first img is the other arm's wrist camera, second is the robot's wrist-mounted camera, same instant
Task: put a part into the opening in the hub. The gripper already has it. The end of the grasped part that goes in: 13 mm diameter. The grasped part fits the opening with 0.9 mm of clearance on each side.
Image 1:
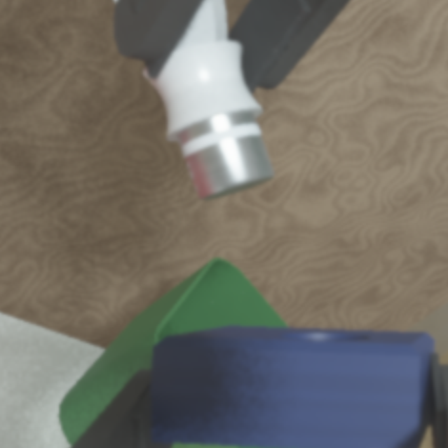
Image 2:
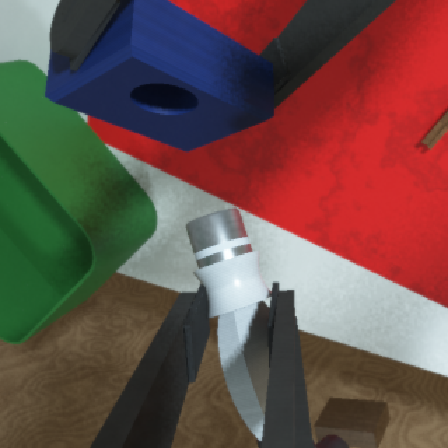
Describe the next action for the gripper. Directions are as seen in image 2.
Tilt the part's rear end 20 degrees left and 8 degrees towards the camera, pivoting on its leading end. Move the part 11.9 mm left and 10.4 mm towards the camera. Then push it straight in.
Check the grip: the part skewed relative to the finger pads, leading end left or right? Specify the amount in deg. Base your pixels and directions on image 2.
Left, 18 degrees
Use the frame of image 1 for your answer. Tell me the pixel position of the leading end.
(238, 188)
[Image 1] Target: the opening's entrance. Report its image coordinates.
(325, 336)
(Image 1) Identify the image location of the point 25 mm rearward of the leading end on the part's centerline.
(187, 44)
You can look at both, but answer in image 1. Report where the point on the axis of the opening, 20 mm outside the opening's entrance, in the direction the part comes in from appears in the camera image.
(329, 214)
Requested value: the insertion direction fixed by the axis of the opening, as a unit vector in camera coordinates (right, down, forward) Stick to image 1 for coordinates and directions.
[-0.03, 1.00, -0.03]
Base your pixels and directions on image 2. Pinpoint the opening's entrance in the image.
(164, 99)
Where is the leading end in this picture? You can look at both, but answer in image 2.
(212, 216)
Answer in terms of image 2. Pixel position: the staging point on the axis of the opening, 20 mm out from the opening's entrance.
(159, 183)
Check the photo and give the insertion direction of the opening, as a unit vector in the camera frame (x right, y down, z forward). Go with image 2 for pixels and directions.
[-0.03, -0.96, 0.29]
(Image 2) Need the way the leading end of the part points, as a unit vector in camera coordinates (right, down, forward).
[-0.32, -0.94, 0.07]
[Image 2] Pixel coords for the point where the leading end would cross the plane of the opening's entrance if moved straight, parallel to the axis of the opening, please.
(215, 124)
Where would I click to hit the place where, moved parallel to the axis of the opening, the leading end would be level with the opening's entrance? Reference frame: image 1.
(232, 332)
